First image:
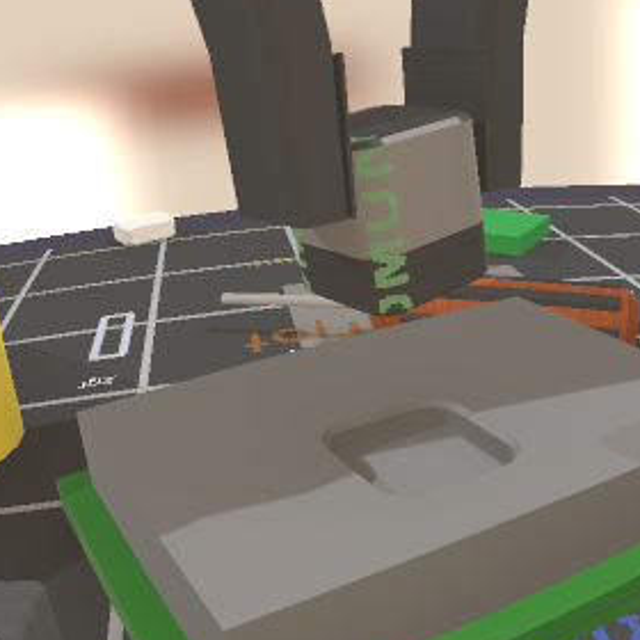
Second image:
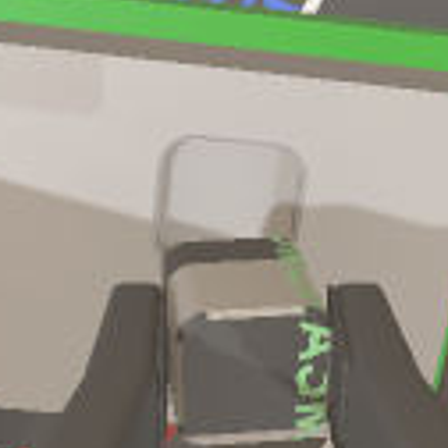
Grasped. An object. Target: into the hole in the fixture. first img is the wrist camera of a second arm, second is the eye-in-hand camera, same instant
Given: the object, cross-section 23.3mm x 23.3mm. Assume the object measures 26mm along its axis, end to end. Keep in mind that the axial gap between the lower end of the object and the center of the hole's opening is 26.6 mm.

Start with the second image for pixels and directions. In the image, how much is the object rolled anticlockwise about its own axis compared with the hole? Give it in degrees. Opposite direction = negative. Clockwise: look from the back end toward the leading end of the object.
7
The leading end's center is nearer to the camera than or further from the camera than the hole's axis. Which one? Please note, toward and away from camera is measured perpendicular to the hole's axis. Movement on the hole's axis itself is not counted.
further
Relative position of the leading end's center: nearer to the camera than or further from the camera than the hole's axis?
further
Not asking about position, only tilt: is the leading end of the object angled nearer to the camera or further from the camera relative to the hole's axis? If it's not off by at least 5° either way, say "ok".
ok
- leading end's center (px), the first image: [396, 280]
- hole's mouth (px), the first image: [420, 442]
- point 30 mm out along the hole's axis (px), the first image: [416, 267]
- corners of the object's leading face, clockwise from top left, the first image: [302, 289], [404, 248], [493, 273], [385, 321]
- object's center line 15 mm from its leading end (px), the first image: [382, 190]
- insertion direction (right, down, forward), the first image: [0.07, 0.85, 0.53]
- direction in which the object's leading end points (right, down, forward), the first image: [0.18, 0.80, 0.57]
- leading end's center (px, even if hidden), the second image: [230, 300]
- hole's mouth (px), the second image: [228, 210]
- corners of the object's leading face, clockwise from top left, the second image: [165, 245], [295, 238], [290, 351], [167, 359]
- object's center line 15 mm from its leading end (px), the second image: [243, 344]
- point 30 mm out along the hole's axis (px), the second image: [232, 280]
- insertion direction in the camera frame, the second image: [0.00, -0.48, 0.88]
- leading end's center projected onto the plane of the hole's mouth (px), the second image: [226, 236]
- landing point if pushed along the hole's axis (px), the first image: [401, 430]
